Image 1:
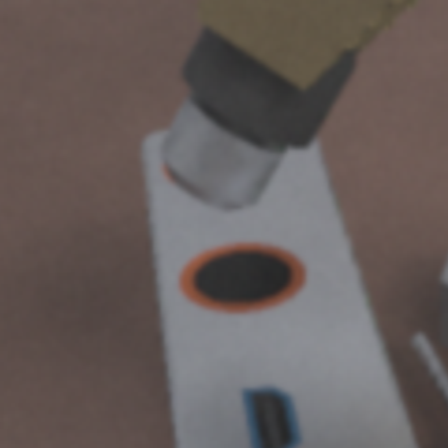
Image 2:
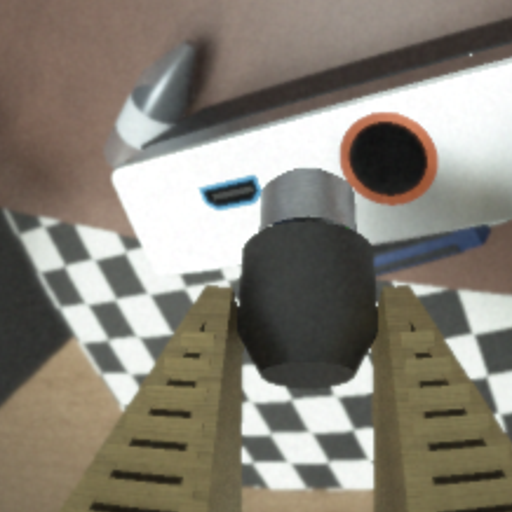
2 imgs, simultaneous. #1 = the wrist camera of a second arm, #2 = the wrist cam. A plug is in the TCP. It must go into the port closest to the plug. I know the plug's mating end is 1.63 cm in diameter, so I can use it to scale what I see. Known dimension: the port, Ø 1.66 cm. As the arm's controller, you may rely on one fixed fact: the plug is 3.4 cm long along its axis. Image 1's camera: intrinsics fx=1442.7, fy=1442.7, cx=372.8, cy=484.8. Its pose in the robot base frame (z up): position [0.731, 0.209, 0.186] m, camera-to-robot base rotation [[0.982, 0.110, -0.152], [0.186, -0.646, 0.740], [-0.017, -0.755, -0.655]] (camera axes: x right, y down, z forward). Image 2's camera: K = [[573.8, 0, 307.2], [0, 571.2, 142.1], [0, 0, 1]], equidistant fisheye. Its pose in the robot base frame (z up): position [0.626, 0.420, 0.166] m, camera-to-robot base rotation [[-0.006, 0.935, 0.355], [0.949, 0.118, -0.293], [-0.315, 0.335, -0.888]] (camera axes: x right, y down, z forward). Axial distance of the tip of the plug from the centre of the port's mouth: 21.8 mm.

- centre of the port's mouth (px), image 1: (242, 276)
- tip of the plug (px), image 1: (201, 188)
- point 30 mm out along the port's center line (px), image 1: (227, 106)
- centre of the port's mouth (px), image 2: (387, 159)
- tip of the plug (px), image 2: (307, 186)
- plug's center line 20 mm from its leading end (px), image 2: (307, 289)
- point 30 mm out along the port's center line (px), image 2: (351, 227)
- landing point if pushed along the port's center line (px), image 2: (340, 144)
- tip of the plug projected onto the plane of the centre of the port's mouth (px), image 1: (214, 310)
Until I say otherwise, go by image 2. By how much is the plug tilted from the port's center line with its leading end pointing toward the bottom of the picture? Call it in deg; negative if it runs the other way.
-29
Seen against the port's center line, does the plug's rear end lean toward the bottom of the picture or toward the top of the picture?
down
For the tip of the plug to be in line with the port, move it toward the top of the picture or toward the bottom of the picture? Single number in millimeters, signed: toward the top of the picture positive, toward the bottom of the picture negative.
-2
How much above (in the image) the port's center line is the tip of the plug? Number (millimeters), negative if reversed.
2
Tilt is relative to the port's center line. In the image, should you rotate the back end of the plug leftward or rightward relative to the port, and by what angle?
Leftward, 16°
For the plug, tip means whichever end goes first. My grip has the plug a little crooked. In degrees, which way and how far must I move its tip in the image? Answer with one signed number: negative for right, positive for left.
-16°
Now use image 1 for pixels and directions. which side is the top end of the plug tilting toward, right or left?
right
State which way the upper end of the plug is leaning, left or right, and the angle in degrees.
Right, 33 degrees
